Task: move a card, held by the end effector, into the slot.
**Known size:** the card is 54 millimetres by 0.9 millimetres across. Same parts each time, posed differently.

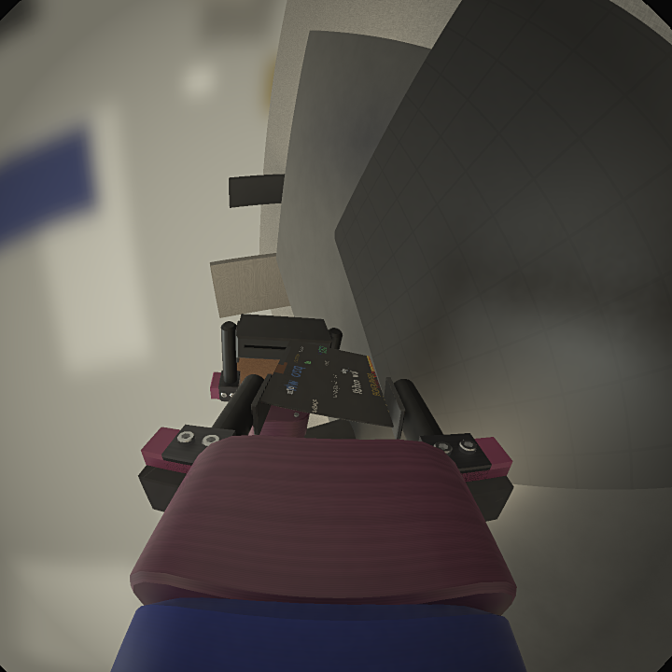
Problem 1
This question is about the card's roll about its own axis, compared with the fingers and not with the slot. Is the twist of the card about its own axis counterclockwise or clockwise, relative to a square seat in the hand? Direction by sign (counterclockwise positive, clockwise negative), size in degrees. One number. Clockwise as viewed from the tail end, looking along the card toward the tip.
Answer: -10.6

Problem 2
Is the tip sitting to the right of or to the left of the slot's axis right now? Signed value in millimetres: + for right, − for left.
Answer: 29.7

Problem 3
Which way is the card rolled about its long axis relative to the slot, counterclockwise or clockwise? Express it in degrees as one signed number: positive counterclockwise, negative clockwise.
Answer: -4.1
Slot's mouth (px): [284, 348]
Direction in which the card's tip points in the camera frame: [0.00, -0.29, 0.96]

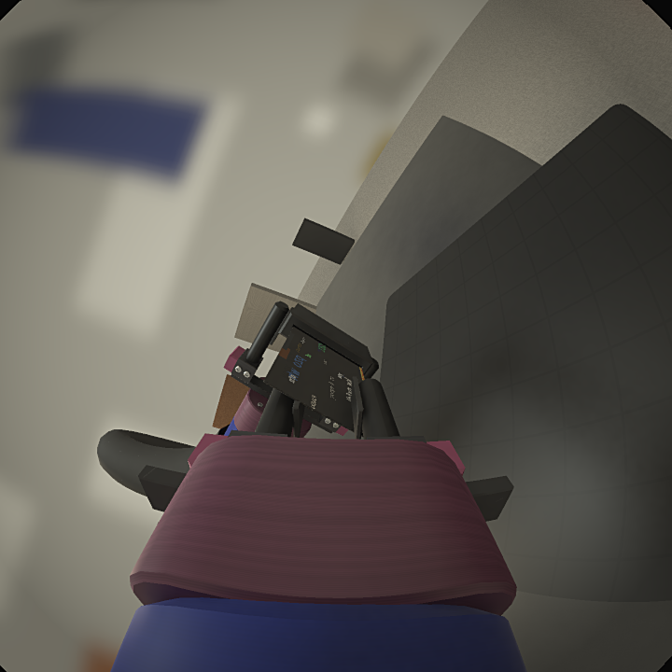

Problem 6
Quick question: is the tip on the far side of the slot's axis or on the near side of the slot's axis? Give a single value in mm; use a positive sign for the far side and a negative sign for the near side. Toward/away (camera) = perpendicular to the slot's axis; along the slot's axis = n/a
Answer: -0.1

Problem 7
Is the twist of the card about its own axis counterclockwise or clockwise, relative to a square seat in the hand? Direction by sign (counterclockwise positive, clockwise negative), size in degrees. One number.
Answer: -31.0

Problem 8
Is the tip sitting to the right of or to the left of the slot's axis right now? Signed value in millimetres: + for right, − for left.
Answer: -0.1

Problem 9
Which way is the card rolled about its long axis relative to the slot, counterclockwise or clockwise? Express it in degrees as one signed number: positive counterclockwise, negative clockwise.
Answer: 0.0
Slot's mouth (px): [328, 347]
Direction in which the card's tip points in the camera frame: [0.00, -0.29, 0.96]

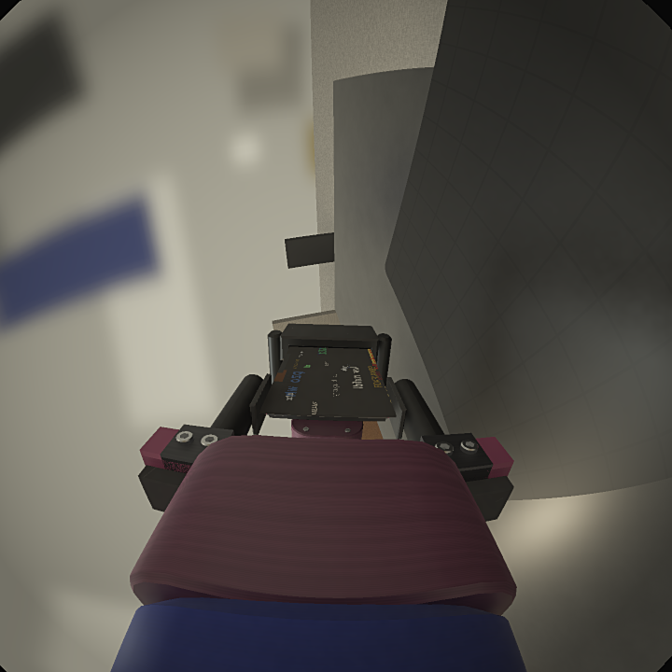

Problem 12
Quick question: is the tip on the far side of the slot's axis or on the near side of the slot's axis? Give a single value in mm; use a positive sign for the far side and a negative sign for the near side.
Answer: 0.0

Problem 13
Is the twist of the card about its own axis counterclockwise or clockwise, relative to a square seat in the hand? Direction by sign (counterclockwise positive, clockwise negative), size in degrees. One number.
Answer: 0.0

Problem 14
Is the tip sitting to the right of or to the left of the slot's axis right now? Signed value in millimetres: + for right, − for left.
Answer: 0.0

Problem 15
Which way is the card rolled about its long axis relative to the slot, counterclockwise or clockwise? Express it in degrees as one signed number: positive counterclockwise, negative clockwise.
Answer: 0.0
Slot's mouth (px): [329, 348]
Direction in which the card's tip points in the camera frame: [0.00, -0.29, 0.96]

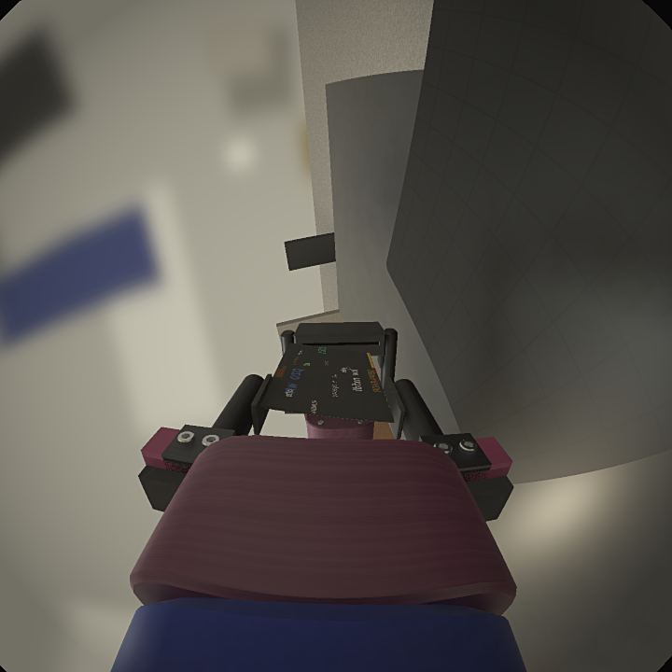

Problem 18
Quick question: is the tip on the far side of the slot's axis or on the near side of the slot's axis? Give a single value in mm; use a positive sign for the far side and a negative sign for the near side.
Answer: -1.5

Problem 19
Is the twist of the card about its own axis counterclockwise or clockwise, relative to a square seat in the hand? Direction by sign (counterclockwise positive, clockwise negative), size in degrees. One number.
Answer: -5.6

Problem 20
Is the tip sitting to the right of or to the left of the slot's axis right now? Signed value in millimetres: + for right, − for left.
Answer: -7.9

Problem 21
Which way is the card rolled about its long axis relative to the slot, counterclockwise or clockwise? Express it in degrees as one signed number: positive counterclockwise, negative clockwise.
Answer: -8.6
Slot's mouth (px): [340, 344]
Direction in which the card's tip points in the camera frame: [0.00, -0.29, 0.96]

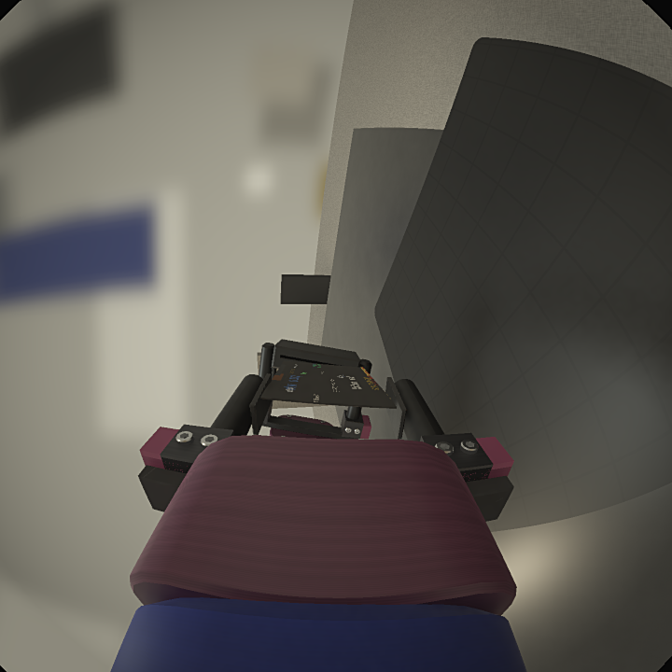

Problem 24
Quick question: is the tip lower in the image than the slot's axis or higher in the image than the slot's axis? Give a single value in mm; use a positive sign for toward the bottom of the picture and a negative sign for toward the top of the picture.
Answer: -3.0

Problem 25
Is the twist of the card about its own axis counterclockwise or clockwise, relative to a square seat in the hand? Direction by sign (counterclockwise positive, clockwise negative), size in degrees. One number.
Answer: -3.6

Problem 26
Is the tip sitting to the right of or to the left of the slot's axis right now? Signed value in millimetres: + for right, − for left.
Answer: 5.3

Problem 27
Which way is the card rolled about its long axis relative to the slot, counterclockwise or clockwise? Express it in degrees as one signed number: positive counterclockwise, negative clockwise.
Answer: 4.7
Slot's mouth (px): [316, 362]
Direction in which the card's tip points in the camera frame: [-0.06, -0.10, 0.99]

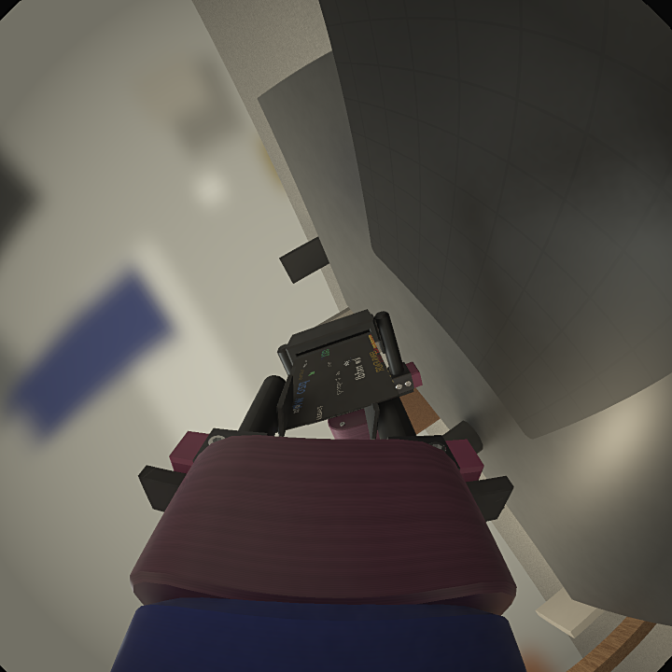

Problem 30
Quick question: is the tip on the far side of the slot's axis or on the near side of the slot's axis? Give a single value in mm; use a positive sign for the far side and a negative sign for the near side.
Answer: -0.1

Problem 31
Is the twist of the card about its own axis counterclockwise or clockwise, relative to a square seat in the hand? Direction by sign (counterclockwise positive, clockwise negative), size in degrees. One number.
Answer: 21.2

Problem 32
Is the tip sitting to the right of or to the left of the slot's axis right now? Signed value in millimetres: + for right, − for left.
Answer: -0.2

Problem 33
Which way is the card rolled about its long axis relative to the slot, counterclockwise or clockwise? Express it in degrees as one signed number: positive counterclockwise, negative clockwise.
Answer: 0.0
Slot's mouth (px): [332, 343]
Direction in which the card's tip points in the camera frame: [0.00, -0.29, 0.96]

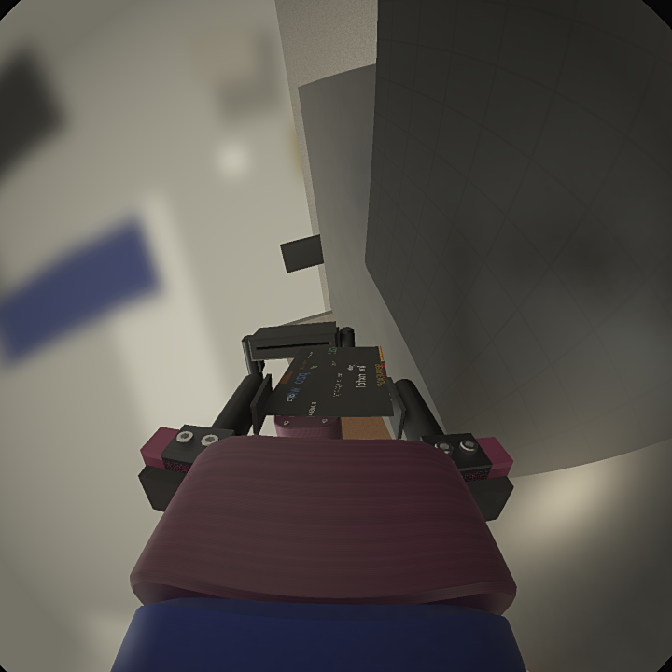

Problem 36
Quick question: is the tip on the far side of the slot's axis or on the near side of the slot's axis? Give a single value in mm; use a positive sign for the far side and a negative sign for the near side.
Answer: -11.1

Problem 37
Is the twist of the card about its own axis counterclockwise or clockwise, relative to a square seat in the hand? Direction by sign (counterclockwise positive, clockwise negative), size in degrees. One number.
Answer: 5.0

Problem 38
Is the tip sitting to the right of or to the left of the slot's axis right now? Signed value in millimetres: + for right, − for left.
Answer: 33.0

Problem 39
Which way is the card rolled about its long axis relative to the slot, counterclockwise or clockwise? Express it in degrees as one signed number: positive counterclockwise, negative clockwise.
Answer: -1.5
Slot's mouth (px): [292, 346]
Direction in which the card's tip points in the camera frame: [0.10, -0.29, 0.95]

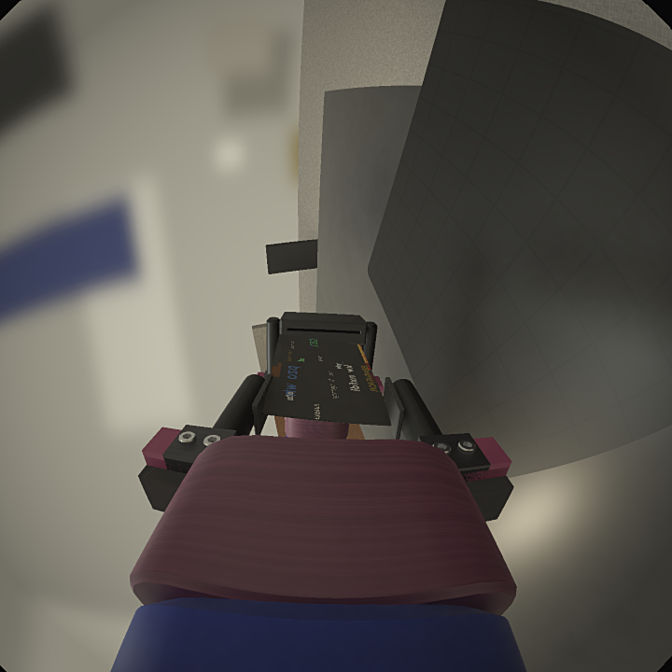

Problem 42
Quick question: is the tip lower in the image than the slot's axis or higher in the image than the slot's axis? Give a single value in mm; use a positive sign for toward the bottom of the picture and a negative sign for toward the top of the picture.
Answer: -0.3

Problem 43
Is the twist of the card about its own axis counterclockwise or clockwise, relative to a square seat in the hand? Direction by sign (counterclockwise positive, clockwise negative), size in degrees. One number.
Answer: -8.4

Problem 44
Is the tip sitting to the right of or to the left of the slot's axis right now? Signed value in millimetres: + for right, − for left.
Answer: -3.9

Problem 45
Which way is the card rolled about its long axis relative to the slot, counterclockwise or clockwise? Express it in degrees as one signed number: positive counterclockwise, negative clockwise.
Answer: -6.1
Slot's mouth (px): [324, 330]
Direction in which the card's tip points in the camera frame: [-0.09, -0.38, 0.92]
